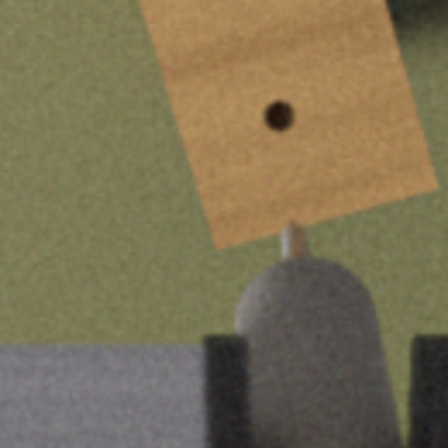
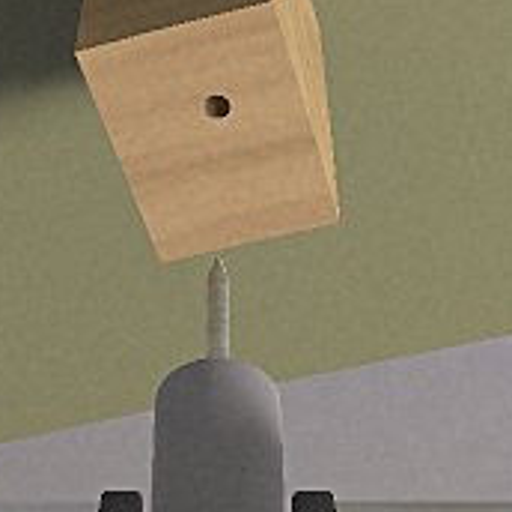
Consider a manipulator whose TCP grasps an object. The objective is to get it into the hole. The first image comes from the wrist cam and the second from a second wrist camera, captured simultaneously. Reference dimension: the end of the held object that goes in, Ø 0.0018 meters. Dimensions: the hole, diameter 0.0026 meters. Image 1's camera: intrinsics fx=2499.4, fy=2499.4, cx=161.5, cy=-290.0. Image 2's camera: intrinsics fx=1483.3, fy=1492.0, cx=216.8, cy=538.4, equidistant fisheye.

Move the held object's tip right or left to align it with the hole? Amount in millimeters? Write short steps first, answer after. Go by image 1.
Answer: Tip at (292, 221), hole at (279, 116)
Gap along the axis ≈ 22.4 mm
Pushed straight in, it lands at (277, 113)
Its miss has a component of 1.1 px left
Scale that way ≈ 12.59 px/mm
Offset = 1.1 / 12.59 = 0.1 mm
Final answer: Right, 0.1 mm

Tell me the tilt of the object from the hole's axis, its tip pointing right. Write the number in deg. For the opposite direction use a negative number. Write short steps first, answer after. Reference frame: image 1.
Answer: Tip at (292, 221)
30 mm back along its center line: (319, 417)
If it were straight, that would be at (318, 416)
The difference has a component of 0.5 px right
At about 17.01 px/mm, that's 0.5 / 17.01 = 0.0 mm
Its back end leans asin(0.0 / 30) = 0° that way
Final answer: 0

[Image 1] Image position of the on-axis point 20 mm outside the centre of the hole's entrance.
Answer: (292, 211)

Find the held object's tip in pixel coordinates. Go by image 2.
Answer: (217, 258)

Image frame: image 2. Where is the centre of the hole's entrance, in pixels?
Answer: (216, 107)

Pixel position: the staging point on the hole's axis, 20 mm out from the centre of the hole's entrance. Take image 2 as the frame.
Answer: (216, 237)

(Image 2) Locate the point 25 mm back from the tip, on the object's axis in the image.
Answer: (217, 484)

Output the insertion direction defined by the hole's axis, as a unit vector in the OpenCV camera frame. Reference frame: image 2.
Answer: [0.00, -0.76, 0.66]

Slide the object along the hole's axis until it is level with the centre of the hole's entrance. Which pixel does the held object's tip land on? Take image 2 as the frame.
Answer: (217, 109)

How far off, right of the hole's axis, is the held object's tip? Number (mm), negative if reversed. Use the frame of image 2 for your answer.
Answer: +0.1
